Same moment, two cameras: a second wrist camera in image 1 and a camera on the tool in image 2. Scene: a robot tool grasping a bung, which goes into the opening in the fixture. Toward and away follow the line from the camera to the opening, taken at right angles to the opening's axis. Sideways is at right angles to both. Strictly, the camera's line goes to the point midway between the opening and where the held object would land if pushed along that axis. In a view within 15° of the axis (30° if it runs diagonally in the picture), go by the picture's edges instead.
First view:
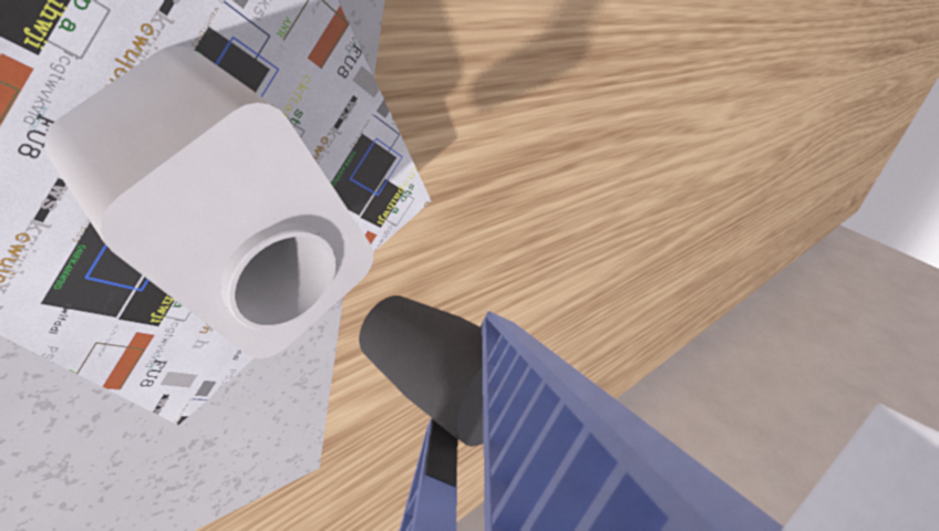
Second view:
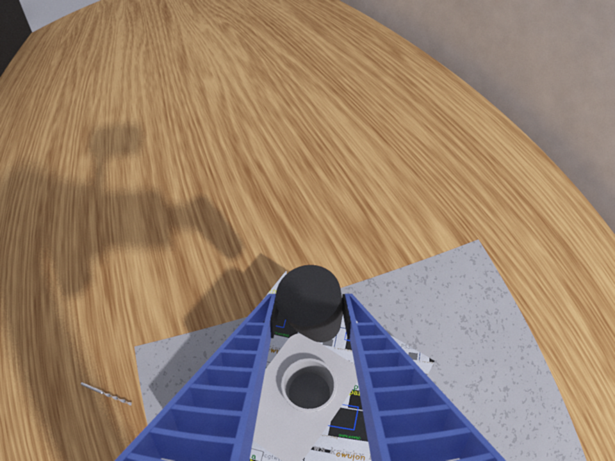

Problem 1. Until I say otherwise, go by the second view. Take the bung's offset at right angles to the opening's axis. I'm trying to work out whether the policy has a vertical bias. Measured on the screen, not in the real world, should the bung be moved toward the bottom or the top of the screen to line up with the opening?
Bottom

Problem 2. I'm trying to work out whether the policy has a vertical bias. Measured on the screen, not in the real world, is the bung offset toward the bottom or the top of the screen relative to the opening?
Top
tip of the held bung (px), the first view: (387, 327)
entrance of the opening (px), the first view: (285, 282)
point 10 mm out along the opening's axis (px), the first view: (304, 301)
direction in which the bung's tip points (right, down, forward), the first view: [-0.73, -0.34, 0.60]
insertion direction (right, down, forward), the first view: [-0.67, -0.49, 0.56]
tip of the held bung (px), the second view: (321, 323)
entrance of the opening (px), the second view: (309, 384)
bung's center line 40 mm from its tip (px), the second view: (309, 298)
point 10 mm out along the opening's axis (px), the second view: (309, 382)
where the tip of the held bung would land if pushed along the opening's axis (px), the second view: (321, 329)
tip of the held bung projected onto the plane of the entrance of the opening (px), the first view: (365, 307)
